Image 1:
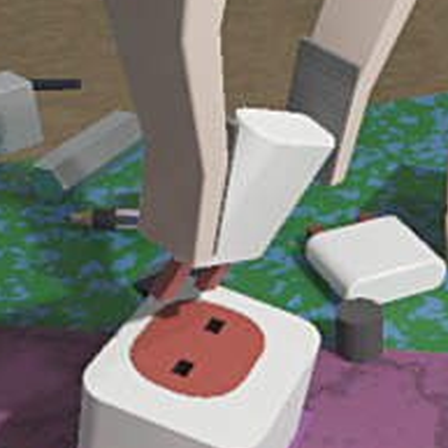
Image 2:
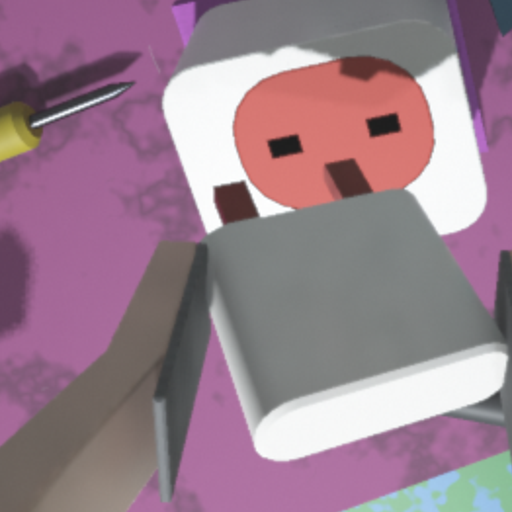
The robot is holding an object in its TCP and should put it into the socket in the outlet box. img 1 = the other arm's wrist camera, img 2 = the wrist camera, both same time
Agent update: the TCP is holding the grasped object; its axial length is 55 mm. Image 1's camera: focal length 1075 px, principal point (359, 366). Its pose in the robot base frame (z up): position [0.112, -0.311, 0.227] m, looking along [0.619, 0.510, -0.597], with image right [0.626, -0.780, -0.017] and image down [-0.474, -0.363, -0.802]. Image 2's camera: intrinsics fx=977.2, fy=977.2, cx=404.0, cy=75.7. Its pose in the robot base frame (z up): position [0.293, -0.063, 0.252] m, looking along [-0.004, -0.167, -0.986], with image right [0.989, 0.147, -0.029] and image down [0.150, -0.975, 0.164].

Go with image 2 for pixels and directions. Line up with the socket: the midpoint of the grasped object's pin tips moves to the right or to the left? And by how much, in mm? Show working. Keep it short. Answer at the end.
Leading end at (284, 177), socket at (334, 135)
Gap along the axis ≈ 23.2 mm
Pushed straight in, it lands at (293, 124)
Its miss has a component of 41.9 px to the left
Scale that way ≈ 4.65 px/mm
Offset = 41.9 / 4.65 = 9.0 mm
Answer: Right, 9.0 mm
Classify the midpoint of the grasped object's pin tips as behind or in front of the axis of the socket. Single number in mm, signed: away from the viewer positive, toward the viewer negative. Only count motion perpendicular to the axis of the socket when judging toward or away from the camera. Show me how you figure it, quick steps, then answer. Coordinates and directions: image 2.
Image 2: leading end at (284, 177), socket at (334, 135)
Image 1: leading end at (182, 292), socket at (199, 346)
Let g be the gap along the axis, d the offset away from image 2's camera, and s the offset to the right in image 2
s ≈ -9.0 mm
In image 2 it looks 8.8 mm out along the axis: 0.46 g + 0.89 d + 0.04 s = 8.8
In image 1 it looks 13.7 mm out along the axis: 0.76 g - 0.42 d + 0.5 s = 13.7
Solving: g = 23.1 mm, d = -1.6 mm
Answer: -1.6
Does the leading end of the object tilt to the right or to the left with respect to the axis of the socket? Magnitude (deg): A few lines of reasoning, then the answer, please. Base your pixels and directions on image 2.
Leading end at (284, 177)
50 mm back along its center line: (380, 378)
If it were straight, that would be at (254, 346)
The difference has a component of 130.2 px to the right
At about 6.62 px/mm, that's 130.2 / 6.62 = 19.7 mm
Its back end leans asin(19.7 / 50) = 23° that way, so its leading end points to the left
Answer: Left, 23°
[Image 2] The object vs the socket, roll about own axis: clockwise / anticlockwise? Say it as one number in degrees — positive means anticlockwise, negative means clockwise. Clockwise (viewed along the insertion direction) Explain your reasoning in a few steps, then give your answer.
Across its leading end, its midline runs from (212, 192) to (352, 164)
Matched to the socket, that would run from (215, 206) to (351, 149)
So it's rolled about 15° clockwise
Answer: -15
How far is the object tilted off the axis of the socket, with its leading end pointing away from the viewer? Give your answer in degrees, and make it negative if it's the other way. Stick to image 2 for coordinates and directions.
-9
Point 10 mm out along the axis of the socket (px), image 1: (203, 320)
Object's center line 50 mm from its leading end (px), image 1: (279, 142)
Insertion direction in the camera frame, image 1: [-0.22, 0.73, 0.64]
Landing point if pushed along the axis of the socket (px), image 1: (172, 355)
